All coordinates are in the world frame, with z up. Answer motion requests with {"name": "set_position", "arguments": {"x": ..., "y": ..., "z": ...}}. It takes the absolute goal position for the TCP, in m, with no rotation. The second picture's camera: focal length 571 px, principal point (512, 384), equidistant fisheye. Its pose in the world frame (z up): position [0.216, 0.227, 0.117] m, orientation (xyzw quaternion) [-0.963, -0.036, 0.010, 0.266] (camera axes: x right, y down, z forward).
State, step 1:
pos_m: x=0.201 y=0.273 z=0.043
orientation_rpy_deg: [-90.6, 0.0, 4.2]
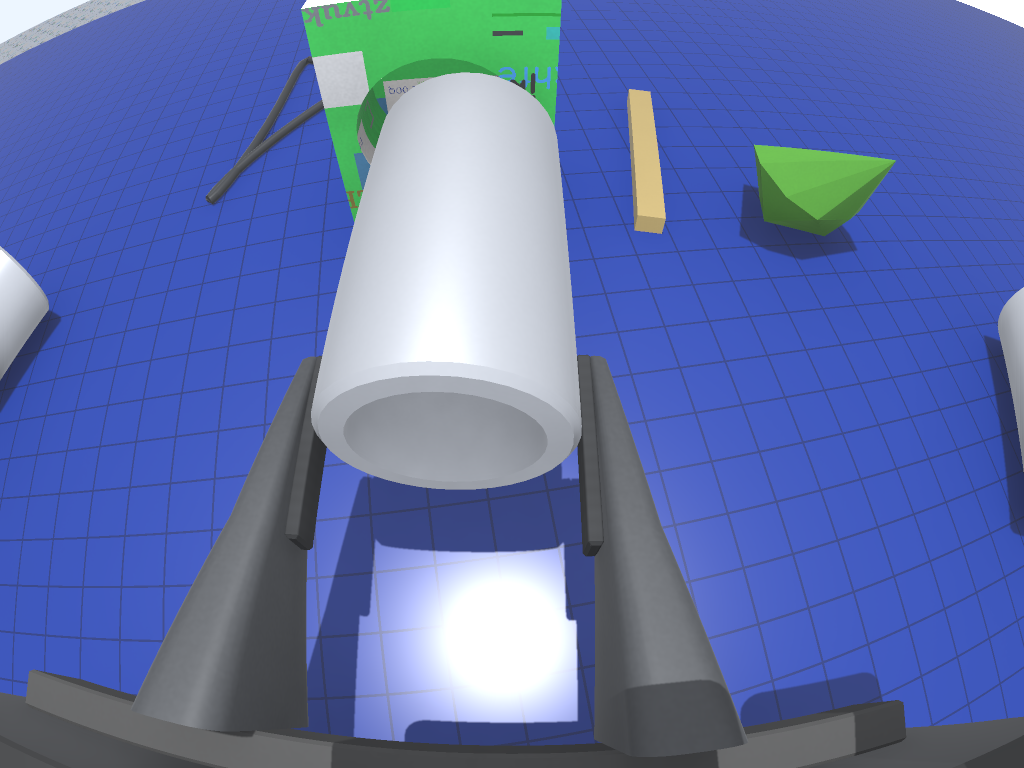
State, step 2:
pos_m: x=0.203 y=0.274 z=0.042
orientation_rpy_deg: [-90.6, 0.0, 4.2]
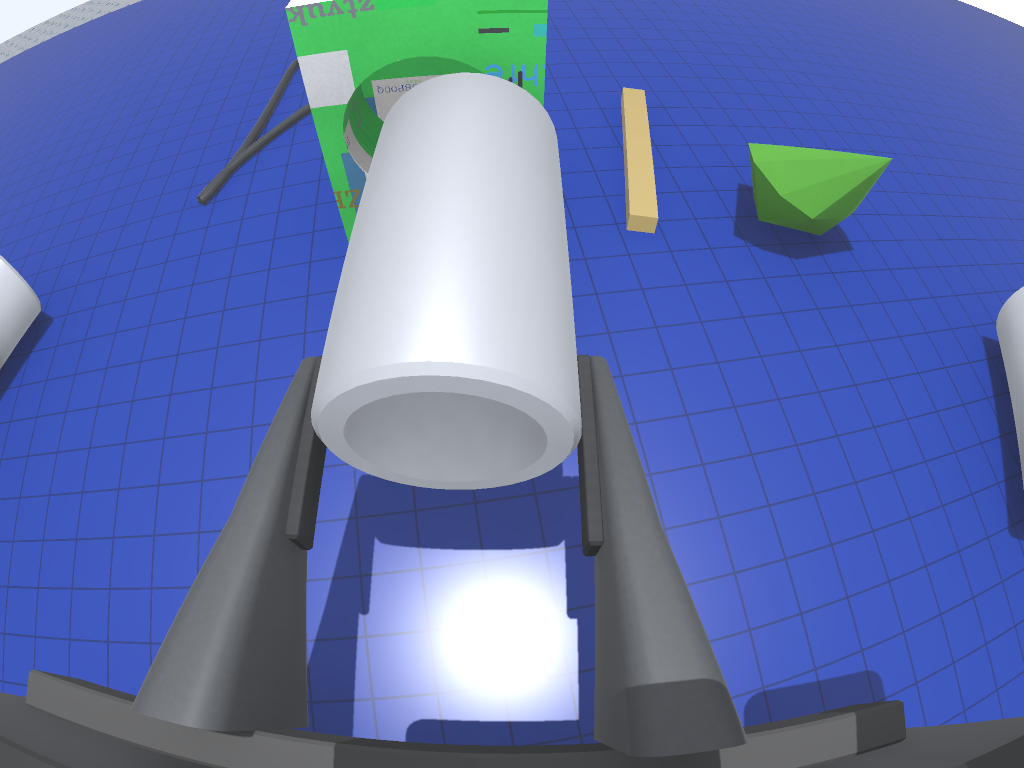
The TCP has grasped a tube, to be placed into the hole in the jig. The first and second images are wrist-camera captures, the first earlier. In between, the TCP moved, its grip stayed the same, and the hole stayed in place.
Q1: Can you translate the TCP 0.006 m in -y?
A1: {"name": "set_position", "arguments": {"x": 0.203, "y": 0.268, "z": 0.042}}
